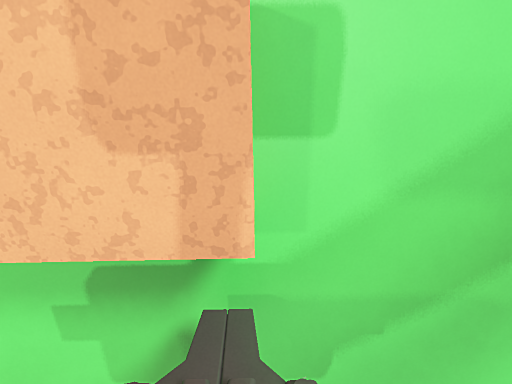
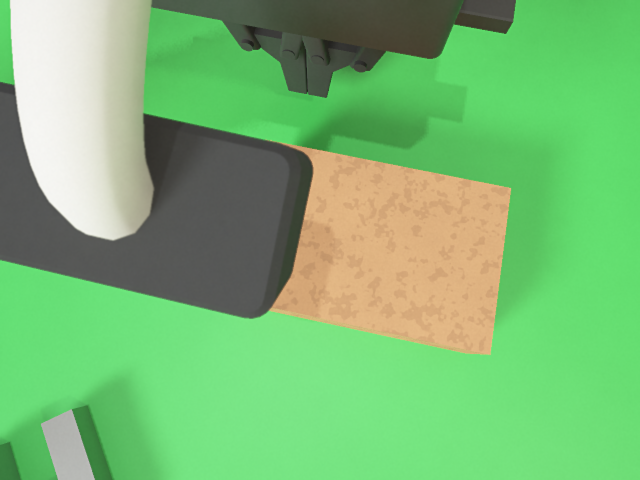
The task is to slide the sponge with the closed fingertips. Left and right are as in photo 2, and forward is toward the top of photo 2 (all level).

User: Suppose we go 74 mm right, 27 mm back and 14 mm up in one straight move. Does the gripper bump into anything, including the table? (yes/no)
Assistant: no
